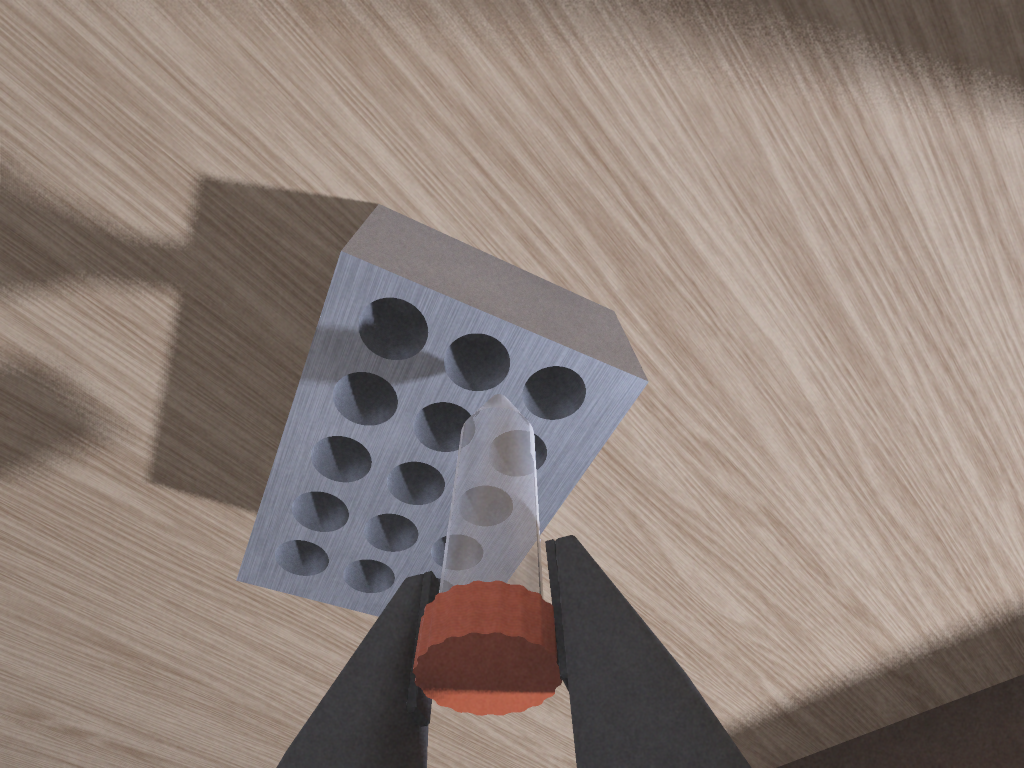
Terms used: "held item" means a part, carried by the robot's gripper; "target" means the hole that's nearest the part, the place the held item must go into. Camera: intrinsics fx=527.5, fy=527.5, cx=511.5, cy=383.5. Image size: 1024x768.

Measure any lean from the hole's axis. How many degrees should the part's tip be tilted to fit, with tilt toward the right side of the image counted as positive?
-2°

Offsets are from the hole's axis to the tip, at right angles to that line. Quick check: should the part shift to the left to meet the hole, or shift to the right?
It should shift to the left.

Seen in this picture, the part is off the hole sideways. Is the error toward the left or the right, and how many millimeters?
Toward the right, 6.5 mm

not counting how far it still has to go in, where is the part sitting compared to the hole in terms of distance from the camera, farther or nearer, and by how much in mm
farther, 3.2 mm

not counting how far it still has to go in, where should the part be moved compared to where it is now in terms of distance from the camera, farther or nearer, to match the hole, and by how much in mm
nearer, 3.2 mm
